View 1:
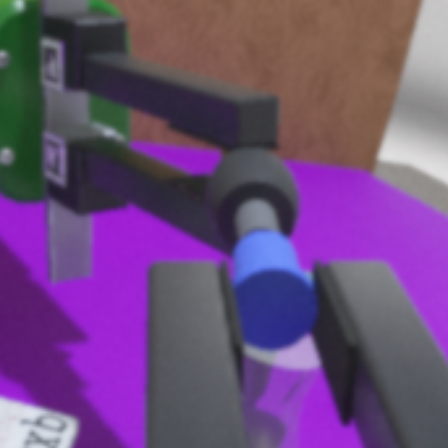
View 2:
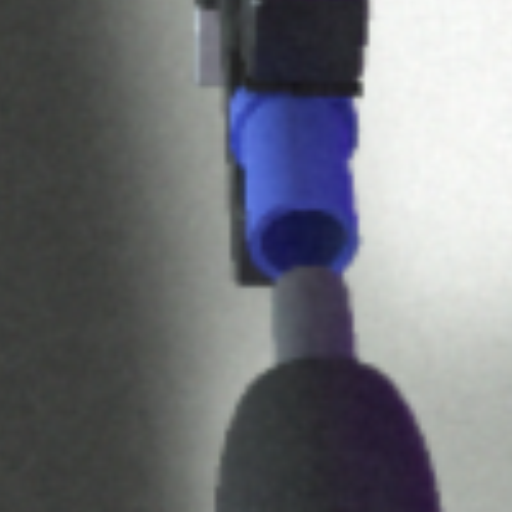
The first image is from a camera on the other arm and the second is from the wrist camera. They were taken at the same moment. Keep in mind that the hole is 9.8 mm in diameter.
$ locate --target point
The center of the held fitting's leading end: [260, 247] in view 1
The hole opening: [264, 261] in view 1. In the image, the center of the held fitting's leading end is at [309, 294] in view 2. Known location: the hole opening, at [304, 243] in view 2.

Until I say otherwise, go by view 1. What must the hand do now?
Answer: It's lined up and straight, so guide it straight in.
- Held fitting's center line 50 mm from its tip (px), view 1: [248, 181]
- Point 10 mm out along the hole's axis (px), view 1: [261, 245]
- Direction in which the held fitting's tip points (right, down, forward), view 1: [-0.04, 0.37, -0.93]
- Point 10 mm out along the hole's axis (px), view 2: [309, 303]
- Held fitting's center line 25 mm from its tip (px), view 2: [324, 462]
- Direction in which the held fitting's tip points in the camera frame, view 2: [0.02, -0.79, 0.62]
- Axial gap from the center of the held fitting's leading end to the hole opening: 8.9 mm
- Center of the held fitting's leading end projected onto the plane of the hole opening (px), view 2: [305, 241]
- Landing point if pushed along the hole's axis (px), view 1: [263, 262]
